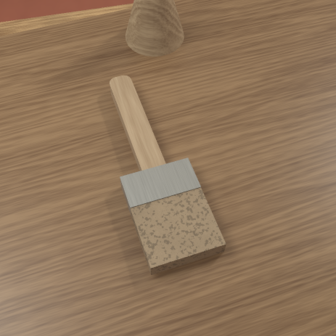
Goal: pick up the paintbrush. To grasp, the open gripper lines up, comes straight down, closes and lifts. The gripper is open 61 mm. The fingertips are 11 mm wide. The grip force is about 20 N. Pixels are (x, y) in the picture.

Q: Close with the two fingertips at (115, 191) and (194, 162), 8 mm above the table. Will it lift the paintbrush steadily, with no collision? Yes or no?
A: Yes
